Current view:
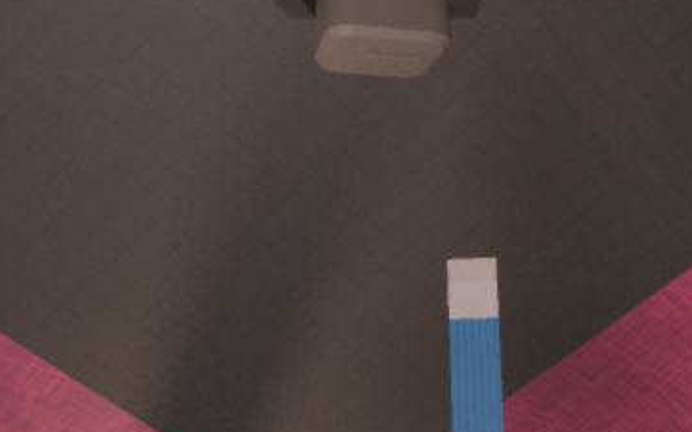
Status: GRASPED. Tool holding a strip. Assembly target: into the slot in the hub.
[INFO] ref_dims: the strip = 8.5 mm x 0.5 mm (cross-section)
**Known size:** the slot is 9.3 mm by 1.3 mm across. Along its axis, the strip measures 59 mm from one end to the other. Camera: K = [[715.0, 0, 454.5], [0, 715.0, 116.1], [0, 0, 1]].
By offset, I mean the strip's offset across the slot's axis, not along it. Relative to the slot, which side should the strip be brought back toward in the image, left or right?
Left

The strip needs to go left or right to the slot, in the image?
Left
